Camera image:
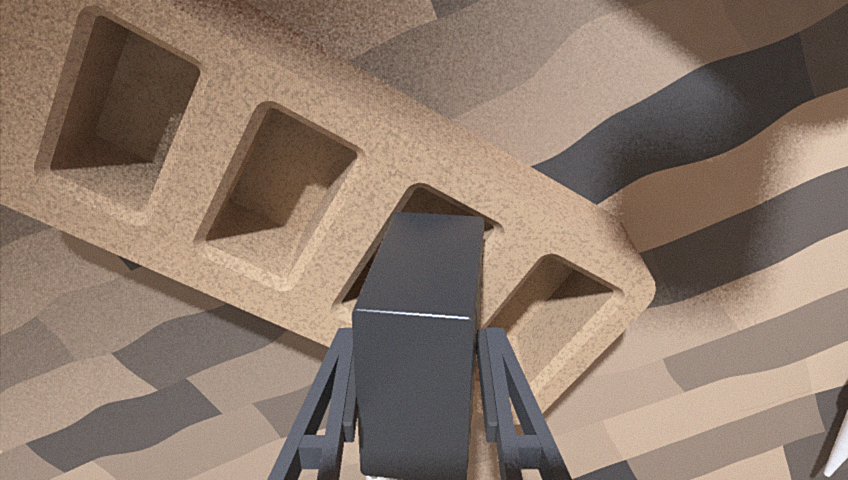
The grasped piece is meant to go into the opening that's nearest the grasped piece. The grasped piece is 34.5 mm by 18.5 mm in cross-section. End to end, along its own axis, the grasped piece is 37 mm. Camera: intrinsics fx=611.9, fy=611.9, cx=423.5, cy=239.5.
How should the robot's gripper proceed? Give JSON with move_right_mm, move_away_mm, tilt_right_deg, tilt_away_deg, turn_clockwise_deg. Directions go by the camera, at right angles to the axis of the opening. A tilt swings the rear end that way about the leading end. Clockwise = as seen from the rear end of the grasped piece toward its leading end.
{"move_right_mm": -4.8, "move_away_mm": -2.1, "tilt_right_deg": 7, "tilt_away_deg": 5, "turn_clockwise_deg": 31}
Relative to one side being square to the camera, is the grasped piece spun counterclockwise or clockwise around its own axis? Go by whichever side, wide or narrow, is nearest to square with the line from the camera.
counterclockwise
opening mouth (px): (414, 272)
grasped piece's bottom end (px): (437, 287)
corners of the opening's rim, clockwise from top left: (418, 189), (497, 232), (412, 343), (338, 310)
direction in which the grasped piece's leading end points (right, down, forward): [0.13, -0.44, 0.89]
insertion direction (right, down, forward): [0.00, -0.52, 0.86]
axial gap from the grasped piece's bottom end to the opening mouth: 2.7 mm
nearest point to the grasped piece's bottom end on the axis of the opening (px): (414, 279)
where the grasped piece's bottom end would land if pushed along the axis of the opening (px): (437, 280)
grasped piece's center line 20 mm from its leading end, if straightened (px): (439, 350)
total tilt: 9°
